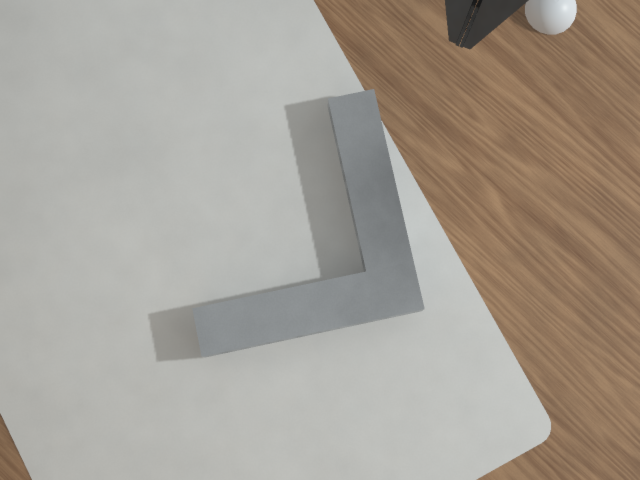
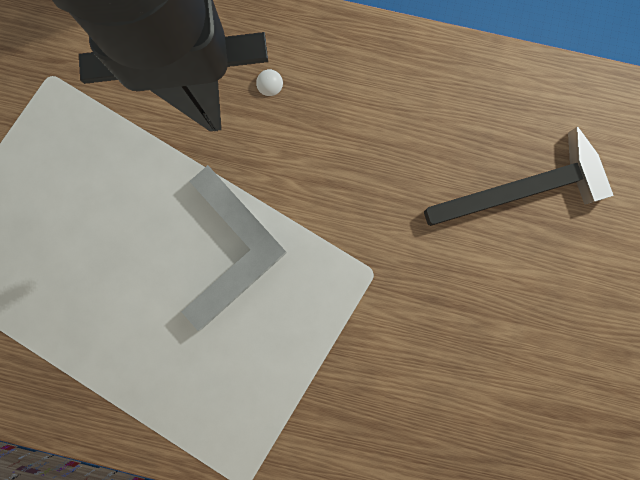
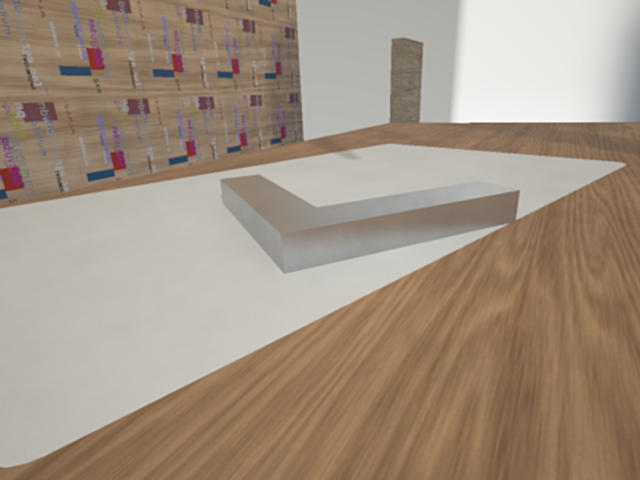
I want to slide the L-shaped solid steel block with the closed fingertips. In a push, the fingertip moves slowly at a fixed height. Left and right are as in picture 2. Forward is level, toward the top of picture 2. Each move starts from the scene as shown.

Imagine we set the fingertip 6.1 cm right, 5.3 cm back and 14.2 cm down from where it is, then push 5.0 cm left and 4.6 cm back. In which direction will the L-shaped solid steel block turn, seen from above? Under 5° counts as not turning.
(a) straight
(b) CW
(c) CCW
b

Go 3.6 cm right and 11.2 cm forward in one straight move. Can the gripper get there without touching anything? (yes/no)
yes

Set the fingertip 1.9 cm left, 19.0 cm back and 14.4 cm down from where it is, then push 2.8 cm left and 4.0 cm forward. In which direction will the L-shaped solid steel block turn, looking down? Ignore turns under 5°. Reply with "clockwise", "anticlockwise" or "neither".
clockwise

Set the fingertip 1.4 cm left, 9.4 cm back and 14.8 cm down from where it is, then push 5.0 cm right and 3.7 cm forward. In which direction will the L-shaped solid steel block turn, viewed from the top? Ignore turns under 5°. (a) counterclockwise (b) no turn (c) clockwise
b

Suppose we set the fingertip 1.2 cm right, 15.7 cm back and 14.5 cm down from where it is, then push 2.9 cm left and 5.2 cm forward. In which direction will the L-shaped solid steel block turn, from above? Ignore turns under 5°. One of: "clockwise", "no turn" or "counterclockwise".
clockwise

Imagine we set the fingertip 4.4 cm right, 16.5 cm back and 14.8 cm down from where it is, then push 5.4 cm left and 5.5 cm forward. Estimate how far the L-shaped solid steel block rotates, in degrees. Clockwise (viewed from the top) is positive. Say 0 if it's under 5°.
11
